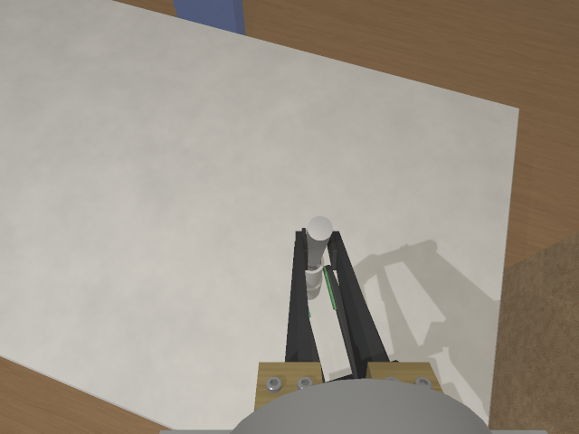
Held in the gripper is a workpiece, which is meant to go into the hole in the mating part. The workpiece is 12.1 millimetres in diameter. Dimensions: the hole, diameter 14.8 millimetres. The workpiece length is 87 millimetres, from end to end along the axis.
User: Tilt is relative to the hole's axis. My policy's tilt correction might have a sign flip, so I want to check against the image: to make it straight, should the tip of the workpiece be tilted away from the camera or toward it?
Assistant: The tip should be tilted toward the camera.
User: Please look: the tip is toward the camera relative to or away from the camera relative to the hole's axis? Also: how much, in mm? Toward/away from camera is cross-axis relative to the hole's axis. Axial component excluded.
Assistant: toward, 2 mm
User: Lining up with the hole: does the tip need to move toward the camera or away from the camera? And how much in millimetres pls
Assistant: away, 2 mm
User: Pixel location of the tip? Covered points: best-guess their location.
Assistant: (312, 258)
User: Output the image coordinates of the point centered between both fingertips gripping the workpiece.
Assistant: (316, 237)
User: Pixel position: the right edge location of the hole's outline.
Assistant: (321, 262)
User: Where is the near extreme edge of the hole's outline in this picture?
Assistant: (310, 270)
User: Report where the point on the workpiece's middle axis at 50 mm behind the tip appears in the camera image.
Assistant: (316, 243)
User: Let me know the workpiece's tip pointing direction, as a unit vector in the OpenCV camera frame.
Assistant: [0.02, 0.27, 0.96]
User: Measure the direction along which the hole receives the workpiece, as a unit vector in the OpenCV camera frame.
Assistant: [0.01, 0.49, 0.87]
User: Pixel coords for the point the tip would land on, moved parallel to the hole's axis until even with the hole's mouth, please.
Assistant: (311, 264)
